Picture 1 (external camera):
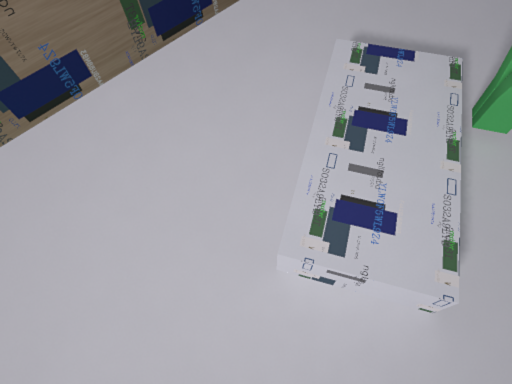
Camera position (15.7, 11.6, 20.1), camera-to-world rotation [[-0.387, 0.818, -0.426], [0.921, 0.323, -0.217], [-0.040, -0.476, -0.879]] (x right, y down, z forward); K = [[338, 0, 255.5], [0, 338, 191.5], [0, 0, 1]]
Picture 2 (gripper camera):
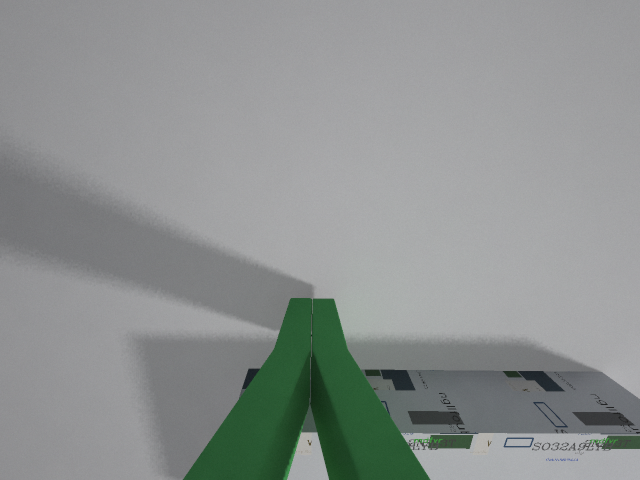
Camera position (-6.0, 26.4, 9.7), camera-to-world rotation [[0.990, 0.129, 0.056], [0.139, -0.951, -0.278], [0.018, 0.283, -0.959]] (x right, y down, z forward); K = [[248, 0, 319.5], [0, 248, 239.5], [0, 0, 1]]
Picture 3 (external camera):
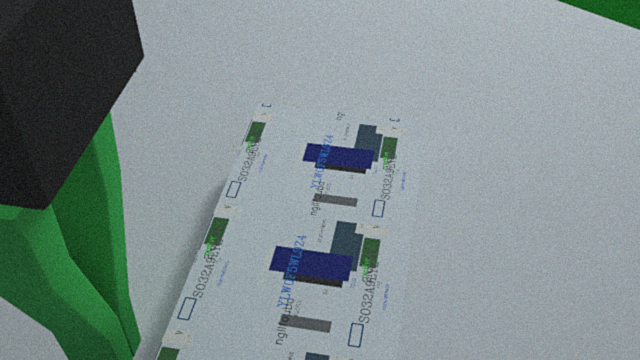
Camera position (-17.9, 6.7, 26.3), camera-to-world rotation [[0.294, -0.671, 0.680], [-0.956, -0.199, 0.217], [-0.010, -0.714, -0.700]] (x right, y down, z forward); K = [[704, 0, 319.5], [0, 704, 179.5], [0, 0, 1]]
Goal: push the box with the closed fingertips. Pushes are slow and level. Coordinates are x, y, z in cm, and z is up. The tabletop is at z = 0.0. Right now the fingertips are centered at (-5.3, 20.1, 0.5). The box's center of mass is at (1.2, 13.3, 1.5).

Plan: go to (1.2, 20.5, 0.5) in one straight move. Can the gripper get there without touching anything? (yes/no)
yes
